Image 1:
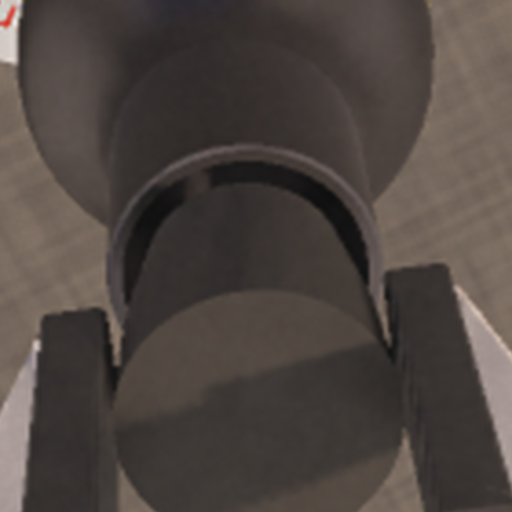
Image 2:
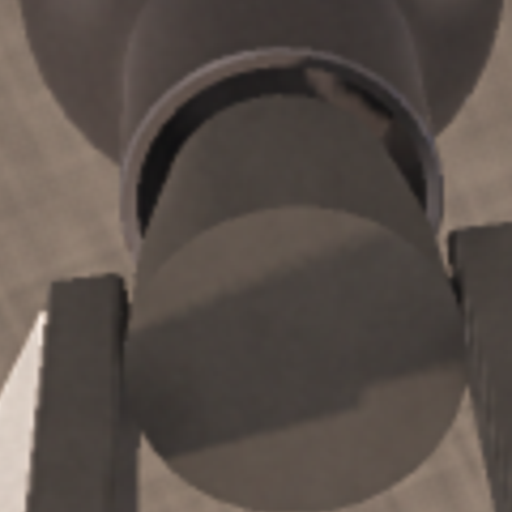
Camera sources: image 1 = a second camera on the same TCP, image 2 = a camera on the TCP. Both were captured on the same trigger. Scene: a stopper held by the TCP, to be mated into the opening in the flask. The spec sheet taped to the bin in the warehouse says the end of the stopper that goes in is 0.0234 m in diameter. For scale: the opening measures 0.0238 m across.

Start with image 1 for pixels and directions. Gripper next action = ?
It's lined up and straight, so slide it straight in.
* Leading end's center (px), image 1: (245, 275)
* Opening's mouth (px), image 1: (245, 275)
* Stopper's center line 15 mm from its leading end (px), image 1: (252, 347)
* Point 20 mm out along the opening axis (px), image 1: (255, 374)
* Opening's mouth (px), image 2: (282, 203)
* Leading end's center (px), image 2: (282, 205)
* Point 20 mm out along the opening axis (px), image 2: (291, 310)
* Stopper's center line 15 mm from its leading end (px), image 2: (289, 284)
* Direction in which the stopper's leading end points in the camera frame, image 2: [-0.05, -0.43, 0.90]
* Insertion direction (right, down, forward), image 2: [-0.05, -0.43, 0.90]
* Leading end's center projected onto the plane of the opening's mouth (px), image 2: (282, 204)
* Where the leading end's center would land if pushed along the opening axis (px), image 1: (245, 274)
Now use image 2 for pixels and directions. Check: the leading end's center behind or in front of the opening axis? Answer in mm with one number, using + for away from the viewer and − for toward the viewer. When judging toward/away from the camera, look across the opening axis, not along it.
0
